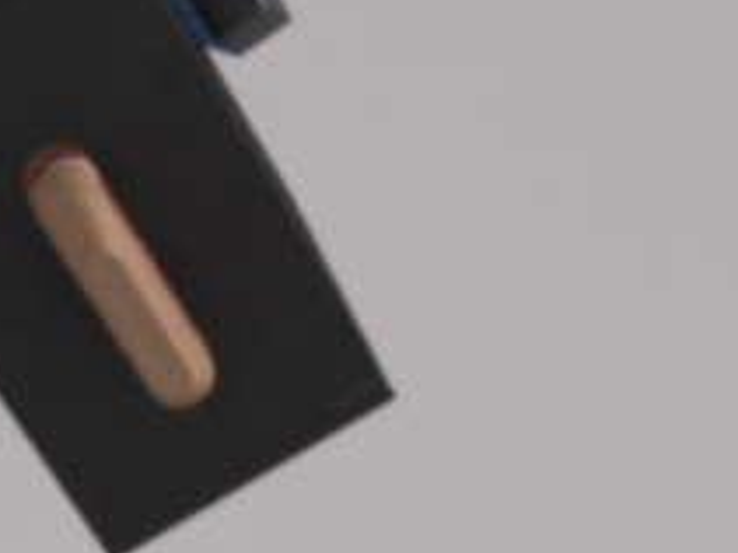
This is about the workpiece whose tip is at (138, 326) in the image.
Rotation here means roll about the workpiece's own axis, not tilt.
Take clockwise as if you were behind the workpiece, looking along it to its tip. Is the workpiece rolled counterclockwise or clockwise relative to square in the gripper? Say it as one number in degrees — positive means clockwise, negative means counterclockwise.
-4
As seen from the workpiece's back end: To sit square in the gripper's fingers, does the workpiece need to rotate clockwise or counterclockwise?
Clockwise
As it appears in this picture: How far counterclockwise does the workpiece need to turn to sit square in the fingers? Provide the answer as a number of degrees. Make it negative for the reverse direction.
4
